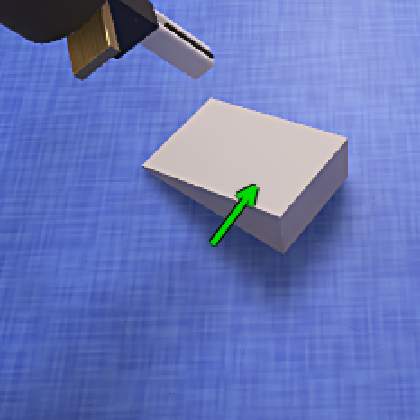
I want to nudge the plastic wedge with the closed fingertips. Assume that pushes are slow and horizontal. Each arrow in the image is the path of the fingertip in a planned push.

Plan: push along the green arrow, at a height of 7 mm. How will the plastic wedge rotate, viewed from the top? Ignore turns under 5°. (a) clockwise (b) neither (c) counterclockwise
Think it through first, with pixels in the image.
The push goes from (213, 242) to (253, 188).
In the image, it goes mostly up.
The center of mass is at (263, 171). Projected to the push's height, it's at (263, 176).
The push's line passes through the center of mass.
Pushing up, through the center of mass, slides it with almost no turn.
Answer: b
